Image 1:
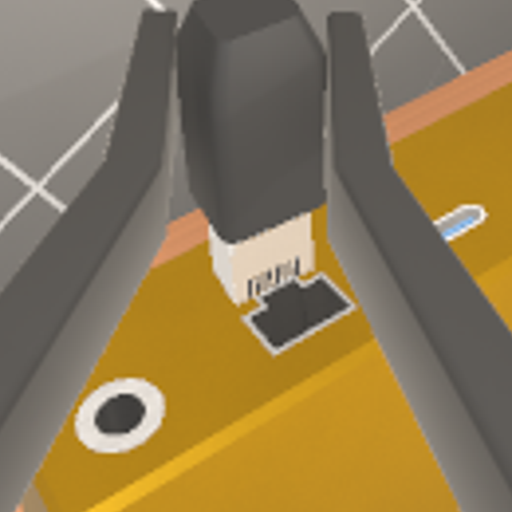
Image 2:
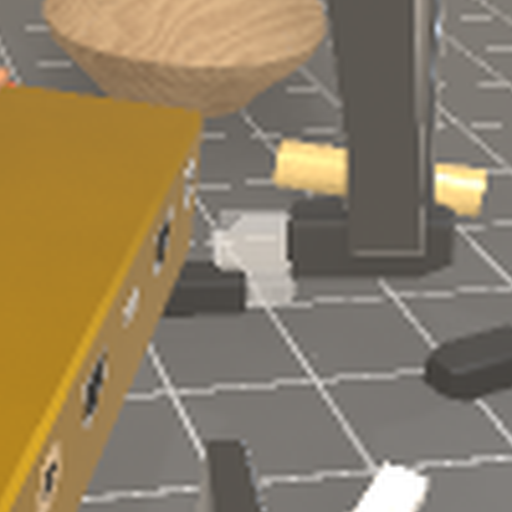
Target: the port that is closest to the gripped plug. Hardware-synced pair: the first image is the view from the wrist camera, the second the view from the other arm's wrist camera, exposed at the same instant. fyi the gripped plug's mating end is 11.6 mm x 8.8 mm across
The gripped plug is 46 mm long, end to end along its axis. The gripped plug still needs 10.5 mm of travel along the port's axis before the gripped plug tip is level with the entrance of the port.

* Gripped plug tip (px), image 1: (262, 270)
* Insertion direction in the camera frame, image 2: [-0.96, -0.18, 0.21]
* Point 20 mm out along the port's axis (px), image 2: (261, 256)

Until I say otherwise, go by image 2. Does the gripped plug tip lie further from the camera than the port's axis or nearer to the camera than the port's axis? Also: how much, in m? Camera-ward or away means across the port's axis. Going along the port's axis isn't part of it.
Further, 0.004 m

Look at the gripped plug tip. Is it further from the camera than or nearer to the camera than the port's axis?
Further
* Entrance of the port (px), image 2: (162, 240)

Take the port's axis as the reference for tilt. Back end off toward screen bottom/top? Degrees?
Toward screen top, 10°

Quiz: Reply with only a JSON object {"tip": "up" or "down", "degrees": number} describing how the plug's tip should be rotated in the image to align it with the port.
{"tip": "up", "degrees": 10}

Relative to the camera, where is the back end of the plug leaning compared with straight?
Toward the camera

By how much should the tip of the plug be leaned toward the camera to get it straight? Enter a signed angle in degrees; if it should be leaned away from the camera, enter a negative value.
5°
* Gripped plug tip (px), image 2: (217, 238)
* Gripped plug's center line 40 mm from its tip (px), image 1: (248, 45)
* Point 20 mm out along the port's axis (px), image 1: (279, 200)
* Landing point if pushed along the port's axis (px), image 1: (273, 327)
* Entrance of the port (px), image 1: (299, 312)
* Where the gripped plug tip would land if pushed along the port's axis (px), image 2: (166, 230)
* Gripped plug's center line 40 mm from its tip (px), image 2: (422, 236)
